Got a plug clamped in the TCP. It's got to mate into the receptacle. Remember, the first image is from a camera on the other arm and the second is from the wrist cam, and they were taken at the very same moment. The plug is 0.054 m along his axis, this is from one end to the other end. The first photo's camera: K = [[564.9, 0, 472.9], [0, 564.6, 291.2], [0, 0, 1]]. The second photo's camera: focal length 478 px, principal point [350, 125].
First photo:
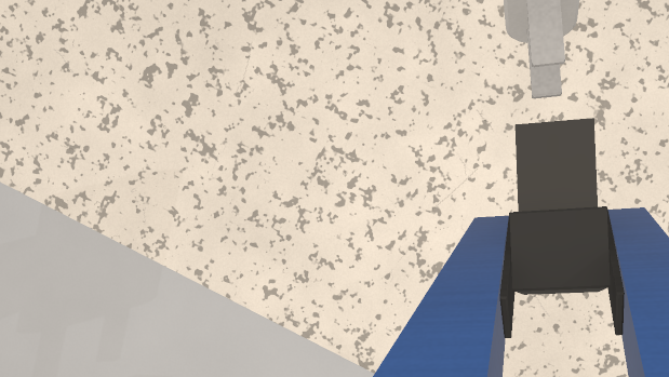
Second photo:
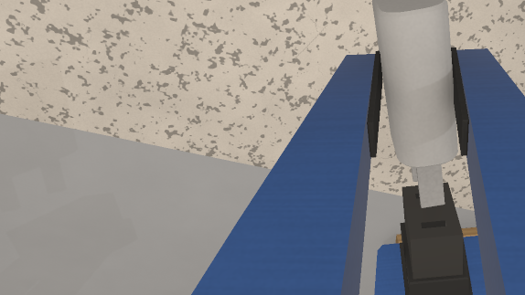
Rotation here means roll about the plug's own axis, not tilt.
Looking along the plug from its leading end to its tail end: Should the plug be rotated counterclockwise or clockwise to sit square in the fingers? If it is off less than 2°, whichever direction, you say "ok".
Counterclockwise

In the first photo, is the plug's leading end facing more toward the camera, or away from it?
Toward

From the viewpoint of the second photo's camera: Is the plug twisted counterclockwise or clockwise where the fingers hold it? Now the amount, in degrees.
9° counterclockwise

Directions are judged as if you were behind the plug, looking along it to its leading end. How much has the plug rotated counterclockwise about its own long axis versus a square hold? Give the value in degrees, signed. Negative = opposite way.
9

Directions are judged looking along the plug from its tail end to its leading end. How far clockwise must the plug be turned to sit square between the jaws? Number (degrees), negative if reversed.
9
